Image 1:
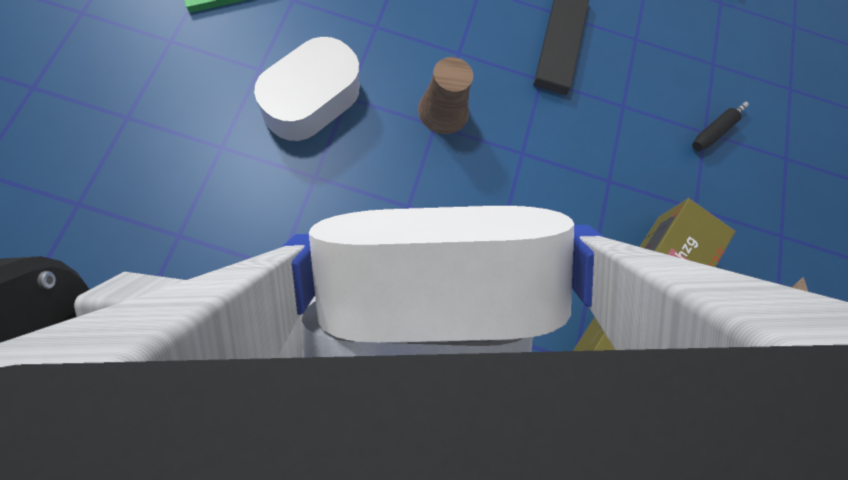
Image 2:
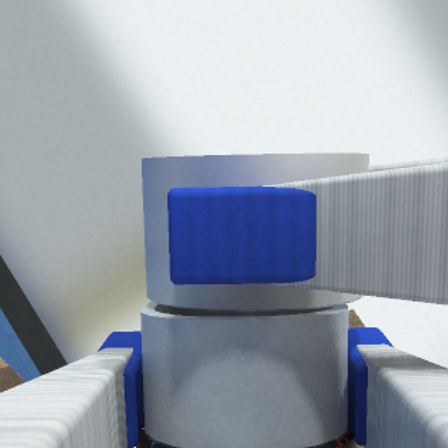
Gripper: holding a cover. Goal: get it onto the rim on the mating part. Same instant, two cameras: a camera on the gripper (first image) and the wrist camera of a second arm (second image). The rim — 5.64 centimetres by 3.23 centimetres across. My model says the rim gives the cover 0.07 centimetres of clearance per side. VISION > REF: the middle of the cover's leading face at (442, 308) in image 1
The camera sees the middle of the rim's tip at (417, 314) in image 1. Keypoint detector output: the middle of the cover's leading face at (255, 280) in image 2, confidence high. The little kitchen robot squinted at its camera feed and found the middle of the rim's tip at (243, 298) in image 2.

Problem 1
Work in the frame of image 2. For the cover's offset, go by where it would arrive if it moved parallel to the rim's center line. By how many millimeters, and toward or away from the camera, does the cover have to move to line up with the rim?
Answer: 6.1 mm toward the camera.

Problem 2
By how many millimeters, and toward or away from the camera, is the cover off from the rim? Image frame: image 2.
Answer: 6.1 mm away from the camera.
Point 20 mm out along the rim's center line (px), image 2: (241, 181)

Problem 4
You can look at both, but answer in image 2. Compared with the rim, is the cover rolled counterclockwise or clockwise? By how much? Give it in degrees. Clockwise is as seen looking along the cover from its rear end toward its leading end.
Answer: Clockwise, 1°
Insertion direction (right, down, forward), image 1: [-0.03, 0.97, 0.25]
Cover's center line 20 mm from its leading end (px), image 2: (254, 167)
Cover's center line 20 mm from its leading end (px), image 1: (440, 229)
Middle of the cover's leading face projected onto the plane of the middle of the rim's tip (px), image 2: (255, 295)

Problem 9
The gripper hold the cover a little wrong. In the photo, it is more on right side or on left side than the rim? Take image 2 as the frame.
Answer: Right side

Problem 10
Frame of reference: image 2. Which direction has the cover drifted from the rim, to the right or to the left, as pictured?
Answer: It has drifted to the right.
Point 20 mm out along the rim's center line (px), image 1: (420, 236)
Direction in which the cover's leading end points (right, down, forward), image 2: [0.02, 0.98, 0.21]
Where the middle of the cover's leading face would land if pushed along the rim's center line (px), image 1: (442, 319)

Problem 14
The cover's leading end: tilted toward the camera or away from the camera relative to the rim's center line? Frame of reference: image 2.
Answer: Away
